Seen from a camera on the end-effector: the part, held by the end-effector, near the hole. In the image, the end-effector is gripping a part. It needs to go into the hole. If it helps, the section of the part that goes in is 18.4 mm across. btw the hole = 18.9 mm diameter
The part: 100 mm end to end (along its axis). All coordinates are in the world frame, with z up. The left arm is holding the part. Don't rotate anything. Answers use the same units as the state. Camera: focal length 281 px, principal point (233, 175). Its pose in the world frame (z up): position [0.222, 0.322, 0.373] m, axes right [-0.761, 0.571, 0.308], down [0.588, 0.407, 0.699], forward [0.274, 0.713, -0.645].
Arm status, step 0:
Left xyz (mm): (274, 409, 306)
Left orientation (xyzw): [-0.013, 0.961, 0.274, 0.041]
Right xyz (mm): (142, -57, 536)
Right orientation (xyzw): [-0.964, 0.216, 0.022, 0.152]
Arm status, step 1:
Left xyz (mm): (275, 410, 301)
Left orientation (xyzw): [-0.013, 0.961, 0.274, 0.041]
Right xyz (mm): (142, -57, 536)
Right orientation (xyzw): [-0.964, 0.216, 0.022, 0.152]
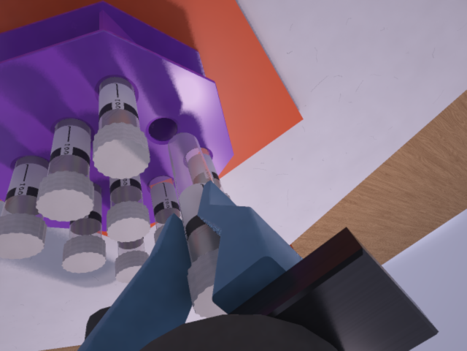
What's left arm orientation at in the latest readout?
[-0.013, 0.961, 0.274, 0.041]
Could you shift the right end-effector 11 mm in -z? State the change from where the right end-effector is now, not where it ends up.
(0, 0, -11)
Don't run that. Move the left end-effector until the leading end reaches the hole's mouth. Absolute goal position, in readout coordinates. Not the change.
(285, 408, 278)
